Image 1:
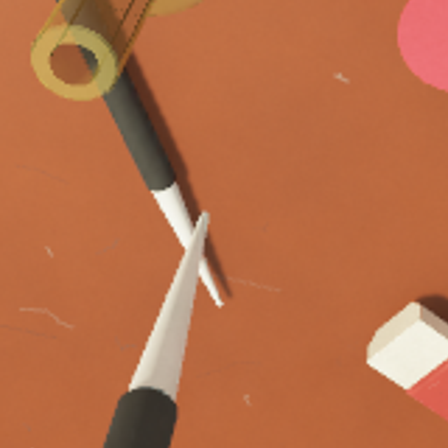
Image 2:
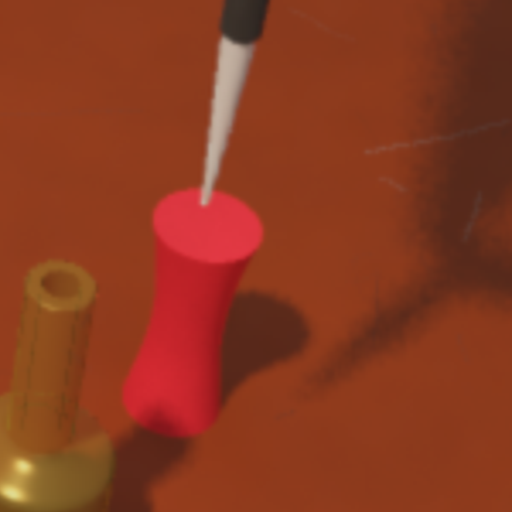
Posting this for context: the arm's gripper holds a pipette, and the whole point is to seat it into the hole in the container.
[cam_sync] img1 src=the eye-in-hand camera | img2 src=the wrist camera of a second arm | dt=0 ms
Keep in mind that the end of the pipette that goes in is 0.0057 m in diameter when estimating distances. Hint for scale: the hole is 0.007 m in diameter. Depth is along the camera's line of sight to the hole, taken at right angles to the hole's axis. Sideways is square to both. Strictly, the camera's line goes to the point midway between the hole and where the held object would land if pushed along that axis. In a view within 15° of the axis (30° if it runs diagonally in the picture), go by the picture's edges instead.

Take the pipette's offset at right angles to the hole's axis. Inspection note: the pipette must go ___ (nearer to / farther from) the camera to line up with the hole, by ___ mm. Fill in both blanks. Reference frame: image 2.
Nearer to, 13.0 mm
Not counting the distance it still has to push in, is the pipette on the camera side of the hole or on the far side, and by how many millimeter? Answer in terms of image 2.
On the far side, 13.0 mm.
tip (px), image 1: (205, 215)
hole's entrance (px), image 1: (74, 64)
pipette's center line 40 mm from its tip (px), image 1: (142, 426)
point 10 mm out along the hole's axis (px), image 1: (54, 101)
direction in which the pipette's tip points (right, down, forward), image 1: [0.00, -0.55, 0.84]
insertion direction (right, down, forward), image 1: [0.00, -0.55, 0.84]
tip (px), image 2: (205, 203)
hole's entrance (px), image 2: (61, 284)
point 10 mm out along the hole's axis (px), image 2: (67, 242)
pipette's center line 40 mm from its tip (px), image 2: (243, 17)
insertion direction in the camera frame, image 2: [-0.04, 0.79, 0.61]
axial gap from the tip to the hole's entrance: 13.2 mm
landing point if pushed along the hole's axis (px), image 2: (193, 258)
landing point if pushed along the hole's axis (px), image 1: (220, 162)
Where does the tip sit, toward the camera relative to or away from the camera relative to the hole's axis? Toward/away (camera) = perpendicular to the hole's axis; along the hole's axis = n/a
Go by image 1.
away
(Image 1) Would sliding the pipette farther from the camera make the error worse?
Yes
